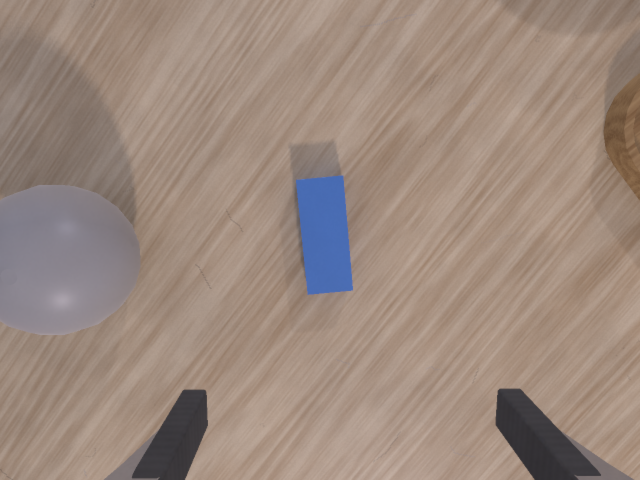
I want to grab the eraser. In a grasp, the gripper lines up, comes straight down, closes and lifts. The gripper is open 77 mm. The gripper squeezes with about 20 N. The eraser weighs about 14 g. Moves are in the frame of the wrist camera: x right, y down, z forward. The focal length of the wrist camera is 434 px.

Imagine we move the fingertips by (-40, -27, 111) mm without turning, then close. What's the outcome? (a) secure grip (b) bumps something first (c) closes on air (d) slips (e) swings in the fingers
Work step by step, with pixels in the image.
Open fingertips: (185, 273) and (332, 273)
Their height above the table: 8 mm
Way in: a finger hits the eraser at (334, 285).
Answer: b
